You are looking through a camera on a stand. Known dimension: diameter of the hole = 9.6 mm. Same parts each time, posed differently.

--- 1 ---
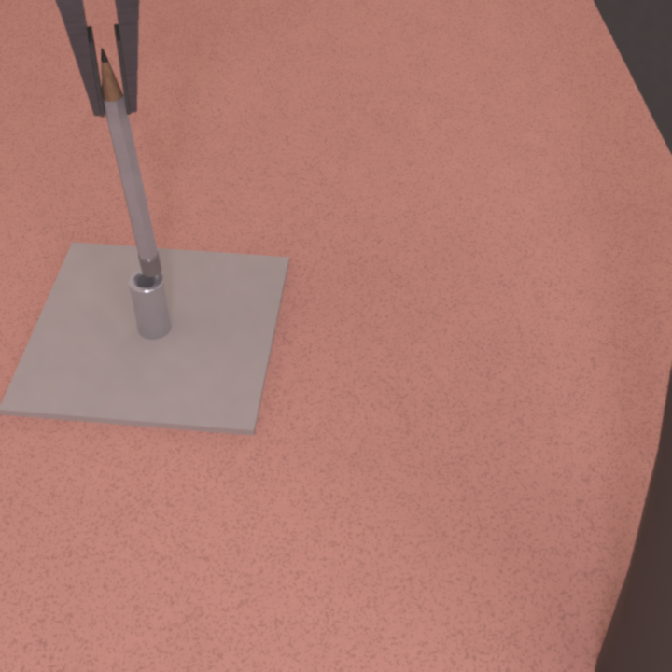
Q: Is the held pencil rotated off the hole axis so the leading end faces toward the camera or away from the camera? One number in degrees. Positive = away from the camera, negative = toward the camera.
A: 2.4
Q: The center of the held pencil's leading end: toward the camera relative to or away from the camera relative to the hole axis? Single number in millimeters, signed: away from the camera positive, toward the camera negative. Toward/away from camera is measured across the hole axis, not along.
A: 2.4

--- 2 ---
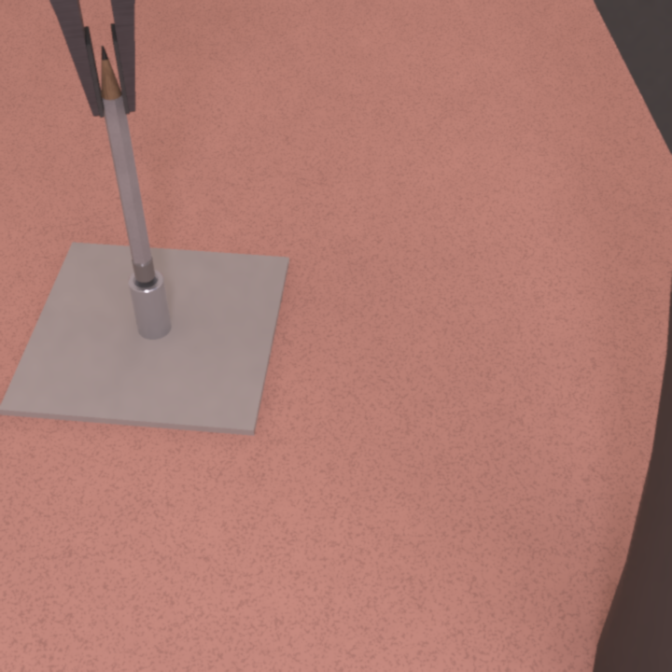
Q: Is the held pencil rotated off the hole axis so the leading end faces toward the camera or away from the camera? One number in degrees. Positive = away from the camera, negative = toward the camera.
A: 0.0
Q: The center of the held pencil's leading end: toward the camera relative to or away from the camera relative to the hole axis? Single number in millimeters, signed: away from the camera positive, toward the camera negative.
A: 0.0

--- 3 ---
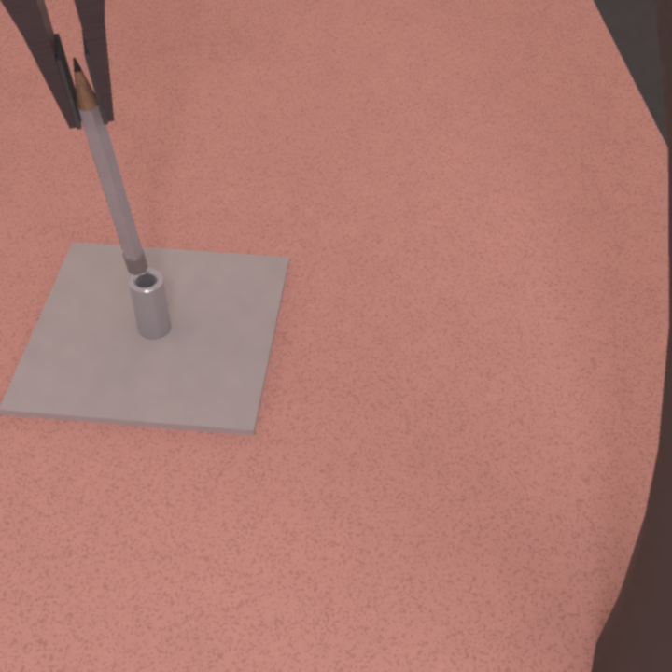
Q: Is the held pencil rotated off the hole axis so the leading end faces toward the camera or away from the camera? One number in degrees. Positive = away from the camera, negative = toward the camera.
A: 8.2
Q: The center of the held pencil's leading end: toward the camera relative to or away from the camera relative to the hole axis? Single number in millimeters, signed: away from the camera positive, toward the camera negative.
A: -4.7
